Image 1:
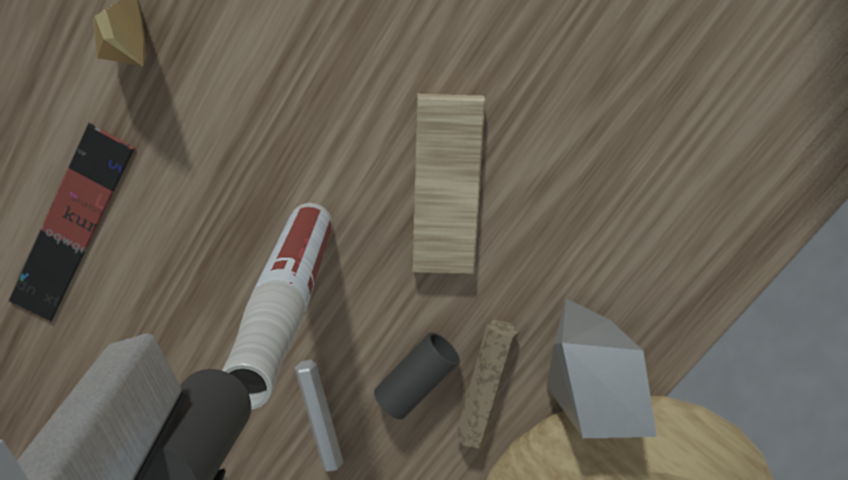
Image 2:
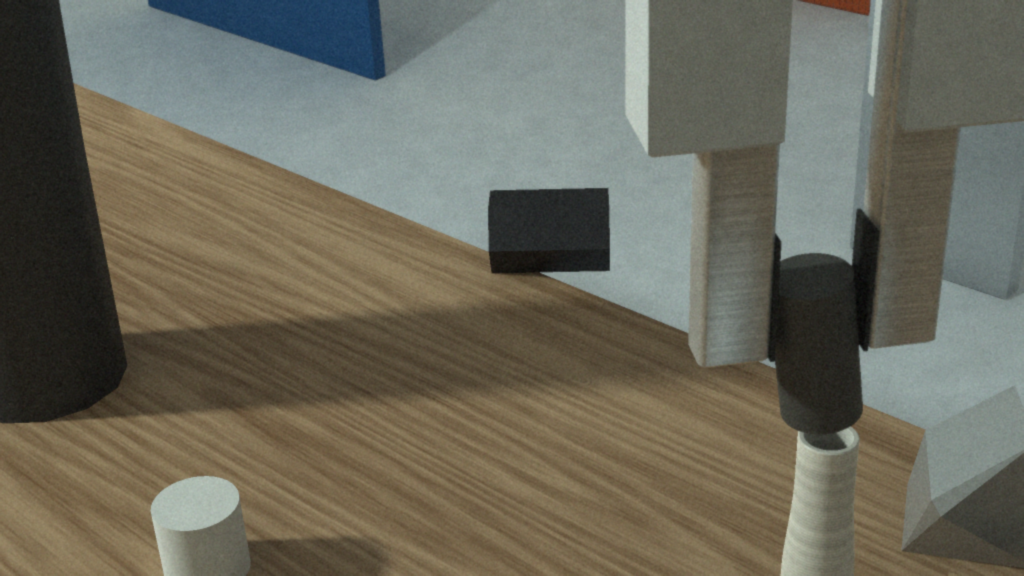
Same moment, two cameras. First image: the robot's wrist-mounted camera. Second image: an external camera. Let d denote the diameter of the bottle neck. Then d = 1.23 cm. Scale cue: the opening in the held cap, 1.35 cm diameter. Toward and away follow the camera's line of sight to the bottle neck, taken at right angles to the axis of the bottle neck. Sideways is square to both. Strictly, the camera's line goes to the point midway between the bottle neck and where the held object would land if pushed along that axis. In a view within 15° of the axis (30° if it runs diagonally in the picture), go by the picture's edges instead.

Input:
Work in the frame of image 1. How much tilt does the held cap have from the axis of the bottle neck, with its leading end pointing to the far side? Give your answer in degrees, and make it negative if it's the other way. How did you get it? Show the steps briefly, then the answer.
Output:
Leading end at (214, 403)
20 mm back along its center line: (178, 452)
If it were straight, that would be at (186, 464)
The difference has a component of 8.1 px to the near side
At about 4.29 px/mm, that's 8.1 / 4.29 = 1.9 mm
Its rear end leans asin(1.9 / 20) = 5° that way, so its leading end points to the far side
So: +5

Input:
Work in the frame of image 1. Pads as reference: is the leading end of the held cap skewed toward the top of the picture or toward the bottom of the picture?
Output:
Down

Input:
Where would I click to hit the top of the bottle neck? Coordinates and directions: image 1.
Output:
(244, 387)

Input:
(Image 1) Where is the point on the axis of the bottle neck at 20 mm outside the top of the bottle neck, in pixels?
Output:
(222, 443)

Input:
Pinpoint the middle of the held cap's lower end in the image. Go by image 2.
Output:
(821, 410)

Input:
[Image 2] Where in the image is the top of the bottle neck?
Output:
(828, 436)

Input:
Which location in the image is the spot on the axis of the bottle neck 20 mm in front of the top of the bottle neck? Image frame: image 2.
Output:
(835, 352)

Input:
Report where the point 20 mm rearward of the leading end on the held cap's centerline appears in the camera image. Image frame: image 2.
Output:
(814, 327)

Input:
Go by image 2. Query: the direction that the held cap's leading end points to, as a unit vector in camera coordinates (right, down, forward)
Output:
[0.18, 0.84, 0.52]

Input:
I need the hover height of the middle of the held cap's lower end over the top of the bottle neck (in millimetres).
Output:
9.0

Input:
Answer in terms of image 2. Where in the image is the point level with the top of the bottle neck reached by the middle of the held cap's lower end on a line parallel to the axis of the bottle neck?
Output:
(818, 447)

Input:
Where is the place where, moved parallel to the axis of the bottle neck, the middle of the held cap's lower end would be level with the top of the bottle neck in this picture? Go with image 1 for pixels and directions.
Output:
(225, 379)

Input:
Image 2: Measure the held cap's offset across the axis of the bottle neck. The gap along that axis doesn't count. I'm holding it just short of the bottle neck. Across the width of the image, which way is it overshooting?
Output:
To the left.

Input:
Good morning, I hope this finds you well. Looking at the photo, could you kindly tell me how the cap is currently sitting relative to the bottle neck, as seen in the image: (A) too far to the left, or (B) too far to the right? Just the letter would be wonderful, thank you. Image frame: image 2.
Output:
A

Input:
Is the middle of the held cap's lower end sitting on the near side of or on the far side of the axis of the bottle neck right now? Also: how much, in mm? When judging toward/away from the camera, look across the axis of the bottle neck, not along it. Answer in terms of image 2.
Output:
4.2 mm to the near side

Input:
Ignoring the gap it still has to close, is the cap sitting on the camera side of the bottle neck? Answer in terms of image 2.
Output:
Yes
